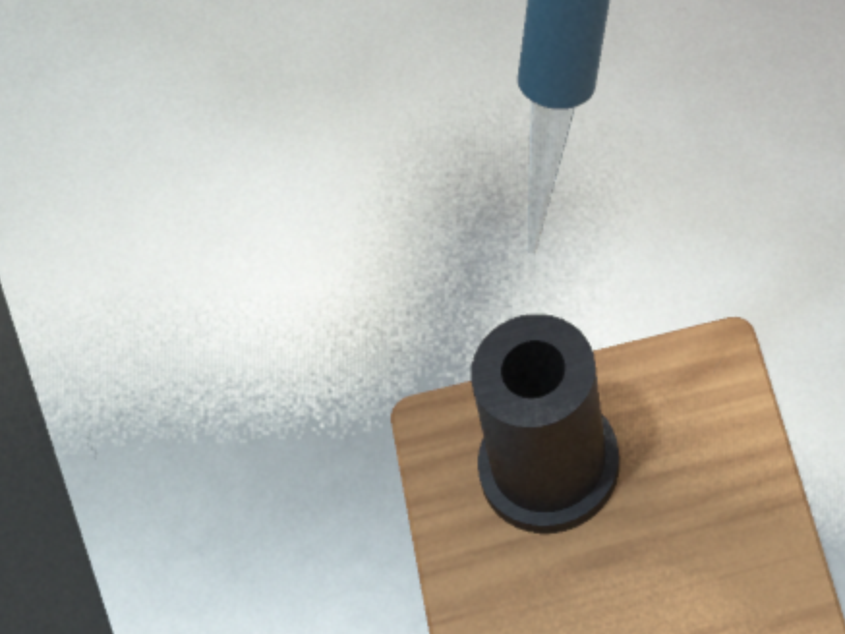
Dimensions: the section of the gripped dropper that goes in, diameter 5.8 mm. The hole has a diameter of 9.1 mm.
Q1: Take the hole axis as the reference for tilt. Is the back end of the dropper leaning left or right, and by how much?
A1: Right, 11.5°

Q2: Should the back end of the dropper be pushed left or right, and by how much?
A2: Left, 11.5°

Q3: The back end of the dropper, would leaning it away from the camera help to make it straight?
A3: No

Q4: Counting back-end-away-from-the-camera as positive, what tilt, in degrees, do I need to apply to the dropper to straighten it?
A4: -10.4 degrees

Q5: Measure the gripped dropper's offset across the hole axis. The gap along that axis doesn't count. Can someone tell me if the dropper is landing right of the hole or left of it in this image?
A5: It's landing right of it.

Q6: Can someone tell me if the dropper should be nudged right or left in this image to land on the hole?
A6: It should be nudged left.

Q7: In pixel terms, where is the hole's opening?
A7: (533, 369)

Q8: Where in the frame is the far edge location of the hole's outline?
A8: (528, 340)

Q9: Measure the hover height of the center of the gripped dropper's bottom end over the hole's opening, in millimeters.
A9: 33.1

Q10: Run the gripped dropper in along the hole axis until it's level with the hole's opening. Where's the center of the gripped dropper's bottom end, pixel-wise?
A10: (550, 368)

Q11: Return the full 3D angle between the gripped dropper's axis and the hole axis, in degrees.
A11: 15.5
